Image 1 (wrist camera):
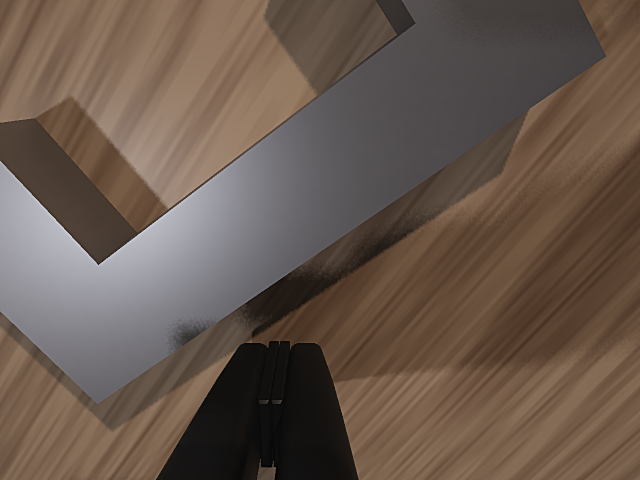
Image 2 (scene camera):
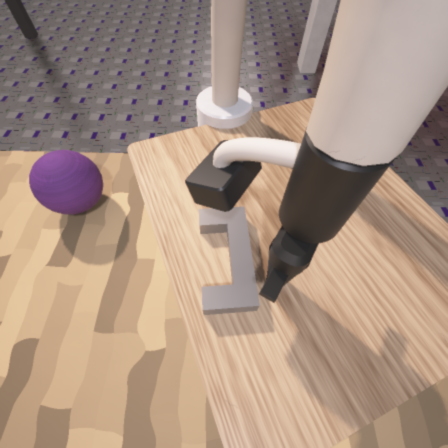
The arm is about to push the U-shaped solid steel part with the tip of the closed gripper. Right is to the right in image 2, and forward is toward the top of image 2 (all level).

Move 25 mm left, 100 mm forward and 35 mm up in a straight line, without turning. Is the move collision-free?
Yes
